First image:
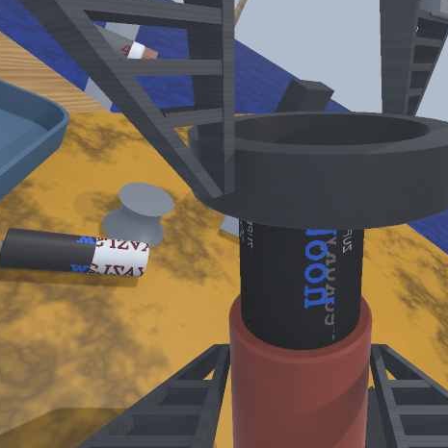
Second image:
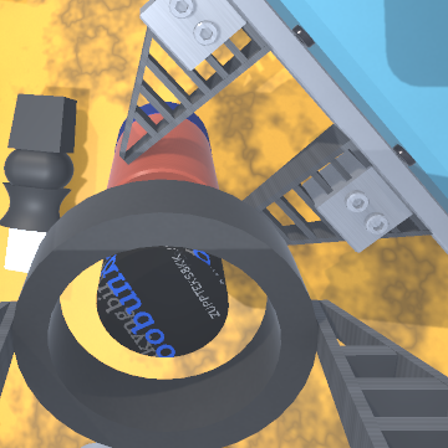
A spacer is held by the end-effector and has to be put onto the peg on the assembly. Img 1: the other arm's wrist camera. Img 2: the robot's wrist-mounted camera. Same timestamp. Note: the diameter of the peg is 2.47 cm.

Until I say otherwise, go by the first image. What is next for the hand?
Move the spacer 4.2 mm left. Then push it straight on.
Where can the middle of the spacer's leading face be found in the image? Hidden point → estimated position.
(324, 177)
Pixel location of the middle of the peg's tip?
(301, 194)
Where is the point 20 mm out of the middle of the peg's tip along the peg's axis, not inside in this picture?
(303, 91)
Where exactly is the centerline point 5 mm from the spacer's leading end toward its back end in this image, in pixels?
(324, 150)
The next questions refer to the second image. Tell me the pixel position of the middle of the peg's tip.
(162, 304)
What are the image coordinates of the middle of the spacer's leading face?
(162, 299)
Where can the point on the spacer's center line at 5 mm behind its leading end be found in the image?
(163, 321)
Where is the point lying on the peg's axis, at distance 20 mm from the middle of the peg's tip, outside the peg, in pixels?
(161, 407)
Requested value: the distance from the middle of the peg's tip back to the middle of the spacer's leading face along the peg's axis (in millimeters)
4.8 mm
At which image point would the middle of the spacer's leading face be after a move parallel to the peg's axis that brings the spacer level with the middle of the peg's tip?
(162, 279)
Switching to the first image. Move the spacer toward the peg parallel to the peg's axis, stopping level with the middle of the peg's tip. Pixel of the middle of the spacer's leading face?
(323, 201)
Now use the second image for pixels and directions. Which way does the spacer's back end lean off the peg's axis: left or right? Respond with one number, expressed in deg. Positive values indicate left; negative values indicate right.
-1
